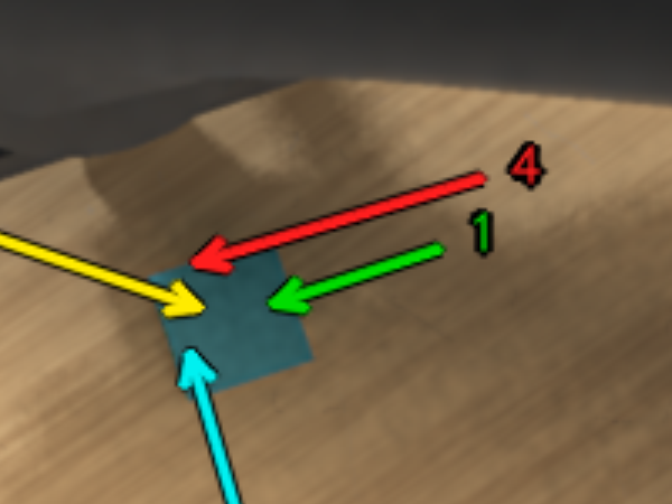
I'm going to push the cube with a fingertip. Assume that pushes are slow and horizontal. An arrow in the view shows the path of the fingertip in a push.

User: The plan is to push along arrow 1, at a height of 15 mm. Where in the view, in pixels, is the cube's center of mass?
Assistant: (228, 319)

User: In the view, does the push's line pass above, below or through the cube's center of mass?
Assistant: Through it

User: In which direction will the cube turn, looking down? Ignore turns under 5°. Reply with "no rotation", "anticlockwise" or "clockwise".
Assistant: no rotation
